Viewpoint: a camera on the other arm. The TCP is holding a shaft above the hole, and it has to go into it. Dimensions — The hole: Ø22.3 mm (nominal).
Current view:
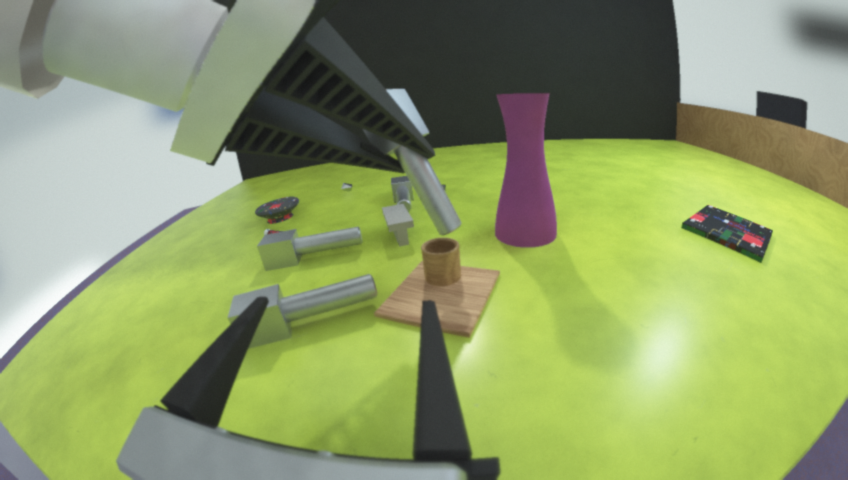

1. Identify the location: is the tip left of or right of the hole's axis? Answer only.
Right

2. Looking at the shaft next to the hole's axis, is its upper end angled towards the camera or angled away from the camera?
Away

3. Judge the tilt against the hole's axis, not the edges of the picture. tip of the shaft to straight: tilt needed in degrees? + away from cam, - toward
+11°

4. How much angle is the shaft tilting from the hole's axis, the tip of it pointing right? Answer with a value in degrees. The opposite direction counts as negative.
23

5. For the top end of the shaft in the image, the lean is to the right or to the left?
left
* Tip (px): (451, 229)
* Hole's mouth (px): (440, 245)
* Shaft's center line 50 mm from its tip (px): (416, 165)
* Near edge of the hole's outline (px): (440, 252)
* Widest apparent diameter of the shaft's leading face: 22 px
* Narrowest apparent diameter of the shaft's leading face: 5 px
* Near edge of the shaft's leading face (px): (450, 232)
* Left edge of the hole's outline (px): (424, 246)
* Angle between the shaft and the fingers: 52°
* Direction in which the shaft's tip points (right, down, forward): [0.48, 0.86, 0.20]
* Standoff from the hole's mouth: 13 mm
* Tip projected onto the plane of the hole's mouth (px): (452, 246)
